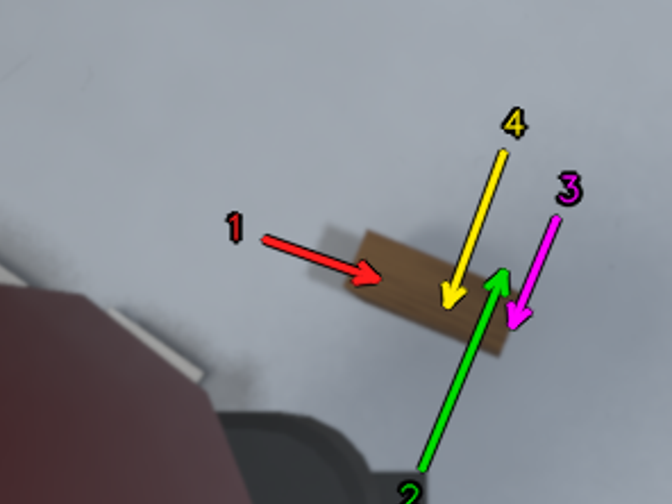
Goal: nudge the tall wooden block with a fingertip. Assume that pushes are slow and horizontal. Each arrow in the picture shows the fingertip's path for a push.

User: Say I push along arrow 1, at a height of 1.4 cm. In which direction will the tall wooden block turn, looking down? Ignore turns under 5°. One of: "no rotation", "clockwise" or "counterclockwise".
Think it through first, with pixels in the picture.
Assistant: The push goes from (265, 239) to (375, 278).
In the picture, it goes mostly right.
The center of mass is at (437, 298). Projected to the push's height, it's at (439, 302).
The push's line passes through the center of mass.
Pushing right, through the center of mass, slides it with almost no turn.
Answer: no rotation
